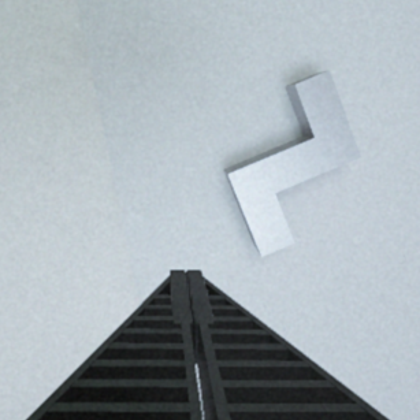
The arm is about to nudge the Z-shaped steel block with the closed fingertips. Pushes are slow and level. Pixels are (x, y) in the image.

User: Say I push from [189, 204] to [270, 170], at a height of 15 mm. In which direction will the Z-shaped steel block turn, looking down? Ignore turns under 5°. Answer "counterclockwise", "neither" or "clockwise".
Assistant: neither
